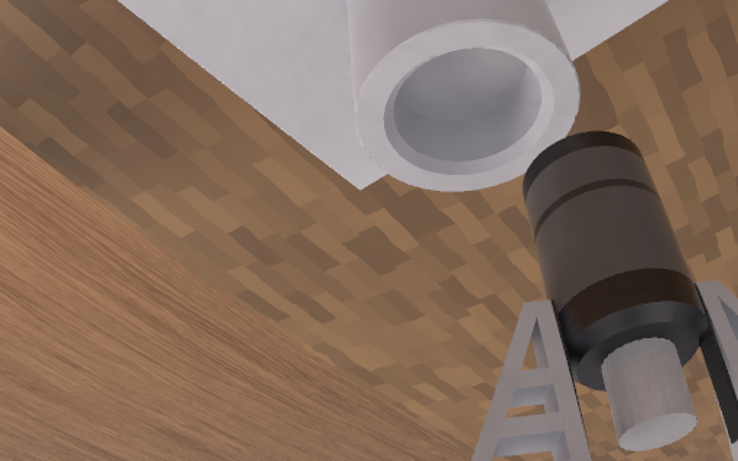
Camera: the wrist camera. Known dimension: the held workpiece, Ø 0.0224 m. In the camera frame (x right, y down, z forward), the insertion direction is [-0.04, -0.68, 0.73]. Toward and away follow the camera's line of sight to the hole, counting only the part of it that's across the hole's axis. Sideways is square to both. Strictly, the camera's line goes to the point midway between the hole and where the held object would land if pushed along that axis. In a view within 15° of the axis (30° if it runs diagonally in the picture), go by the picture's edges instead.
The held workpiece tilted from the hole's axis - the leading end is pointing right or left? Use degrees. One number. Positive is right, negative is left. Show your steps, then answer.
Leading end at [581, 171]
50 mm back along its center line: [656, 425]
If it were straight, that would be at [661, 431]
The difference has a component of 5.6 px left
At about 7.23 px/mm, that's 5.6 / 7.23 = 0.8 mm
Its rear end leans asin(0.8 / 50) = 1° that way, so its leading end points right
=> 1

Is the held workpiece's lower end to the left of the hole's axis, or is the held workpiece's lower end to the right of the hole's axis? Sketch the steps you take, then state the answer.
Leading end at [581, 171], hole at [470, 115]
Gap along the axis ≈ 18.4 mm
Pushed straight in, it lands at [556, 103]
Its miss has a component of 86.6 px right
Scale that way ≈ 5.11 px/mm
Offset = 86.6 / 5.11 = 16.9 mm
=> right

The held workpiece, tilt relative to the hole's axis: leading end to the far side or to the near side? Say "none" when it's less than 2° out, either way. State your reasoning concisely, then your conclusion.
If it were straight, the held workpiece would be seen about 50° from end-on
It's seen about 47° from end-on
Its rear end leans 50 - 47 = 3° to the near side, so its leading end points to the far side
=> far side

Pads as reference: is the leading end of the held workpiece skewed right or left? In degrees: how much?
2° right

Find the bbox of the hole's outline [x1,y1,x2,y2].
[394, 54, 543, 168]

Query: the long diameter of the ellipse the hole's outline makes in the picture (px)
151

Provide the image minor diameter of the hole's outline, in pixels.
111

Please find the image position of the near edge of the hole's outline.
[449, 59]

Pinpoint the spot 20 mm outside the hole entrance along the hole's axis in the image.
[487, 192]

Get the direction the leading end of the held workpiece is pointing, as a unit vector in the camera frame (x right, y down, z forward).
[0.00, -0.64, 0.77]

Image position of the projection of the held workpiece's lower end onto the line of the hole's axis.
[486, 185]
